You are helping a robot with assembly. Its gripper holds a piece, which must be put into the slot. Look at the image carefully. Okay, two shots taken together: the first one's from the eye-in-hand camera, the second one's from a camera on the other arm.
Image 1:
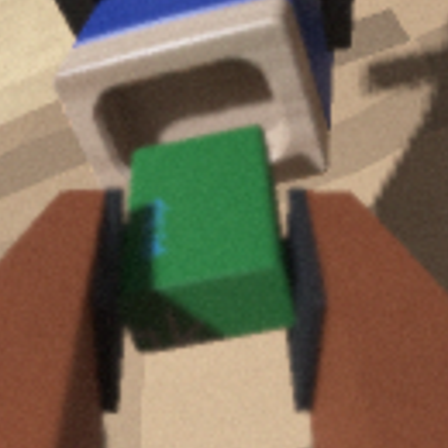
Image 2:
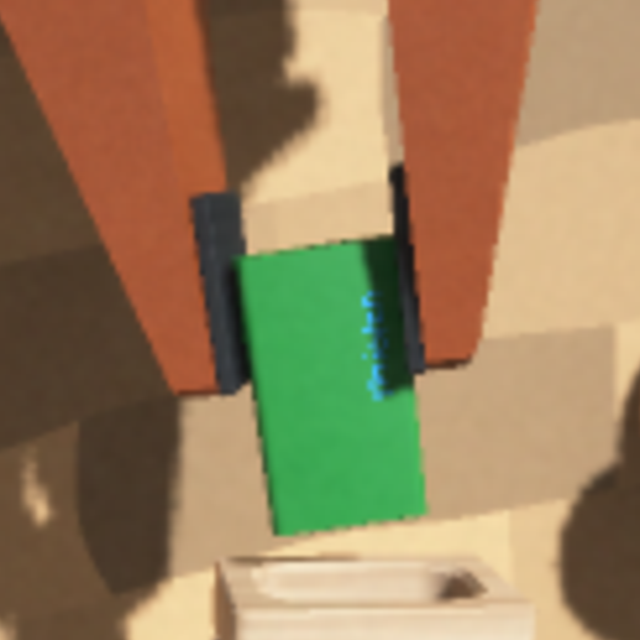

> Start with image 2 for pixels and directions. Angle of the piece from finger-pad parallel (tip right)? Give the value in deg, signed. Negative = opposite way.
0.0
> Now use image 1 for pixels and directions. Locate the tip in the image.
(203,164)
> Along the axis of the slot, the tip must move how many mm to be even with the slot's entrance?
6.0 mm
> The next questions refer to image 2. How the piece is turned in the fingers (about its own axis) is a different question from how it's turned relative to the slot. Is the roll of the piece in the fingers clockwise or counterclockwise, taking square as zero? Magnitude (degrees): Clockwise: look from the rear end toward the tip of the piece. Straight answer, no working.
counterclockwise, 13.7°
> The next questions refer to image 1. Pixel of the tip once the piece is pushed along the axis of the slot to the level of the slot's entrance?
(210,138)
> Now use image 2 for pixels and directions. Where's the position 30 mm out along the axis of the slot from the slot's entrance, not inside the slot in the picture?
(383,273)
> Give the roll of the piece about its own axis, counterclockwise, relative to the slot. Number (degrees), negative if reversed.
-5.2
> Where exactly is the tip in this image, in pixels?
(347,518)
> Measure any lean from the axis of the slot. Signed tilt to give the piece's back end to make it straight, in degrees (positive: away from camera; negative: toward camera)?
+1.6°
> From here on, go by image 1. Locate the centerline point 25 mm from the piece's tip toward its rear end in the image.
(207,300)
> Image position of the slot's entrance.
(190,125)
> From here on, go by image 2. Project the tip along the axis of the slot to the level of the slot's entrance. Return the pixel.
(344,574)
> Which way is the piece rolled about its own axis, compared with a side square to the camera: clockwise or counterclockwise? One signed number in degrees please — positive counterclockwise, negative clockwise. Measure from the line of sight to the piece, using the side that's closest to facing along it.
4.0
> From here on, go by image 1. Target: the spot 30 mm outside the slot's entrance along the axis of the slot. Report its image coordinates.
(141,286)
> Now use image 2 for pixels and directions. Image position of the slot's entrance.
(366,580)
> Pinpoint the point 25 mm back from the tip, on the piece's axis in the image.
(317,264)
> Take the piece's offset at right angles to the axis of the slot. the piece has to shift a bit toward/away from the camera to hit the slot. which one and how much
toward, 1.9 mm
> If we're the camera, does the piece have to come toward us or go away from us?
toward us
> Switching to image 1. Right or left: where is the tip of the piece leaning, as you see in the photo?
left
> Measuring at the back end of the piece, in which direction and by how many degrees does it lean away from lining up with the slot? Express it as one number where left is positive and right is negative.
-8.1°
